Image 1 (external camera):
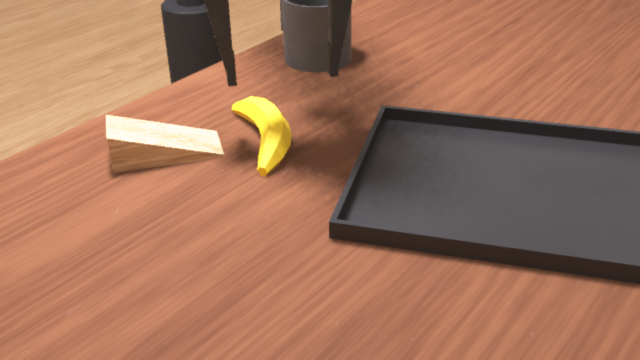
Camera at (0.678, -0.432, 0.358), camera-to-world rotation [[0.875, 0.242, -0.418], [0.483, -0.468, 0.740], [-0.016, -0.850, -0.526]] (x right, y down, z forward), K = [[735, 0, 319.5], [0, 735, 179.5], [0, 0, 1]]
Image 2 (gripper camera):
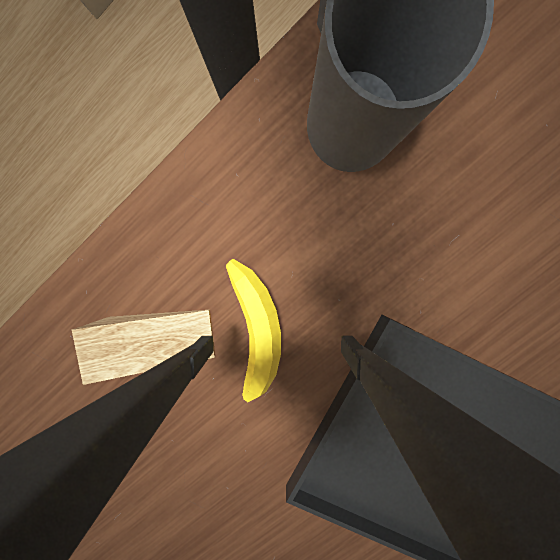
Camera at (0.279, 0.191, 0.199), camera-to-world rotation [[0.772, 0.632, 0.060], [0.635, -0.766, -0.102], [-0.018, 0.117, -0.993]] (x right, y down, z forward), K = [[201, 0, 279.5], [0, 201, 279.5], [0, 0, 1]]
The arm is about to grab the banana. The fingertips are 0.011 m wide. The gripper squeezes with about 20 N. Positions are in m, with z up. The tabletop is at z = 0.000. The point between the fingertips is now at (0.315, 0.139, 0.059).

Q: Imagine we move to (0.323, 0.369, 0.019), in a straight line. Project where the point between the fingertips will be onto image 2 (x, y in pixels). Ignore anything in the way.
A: (465, 120)

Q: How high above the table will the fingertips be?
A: 0.019 m

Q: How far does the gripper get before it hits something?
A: About 0.181 m
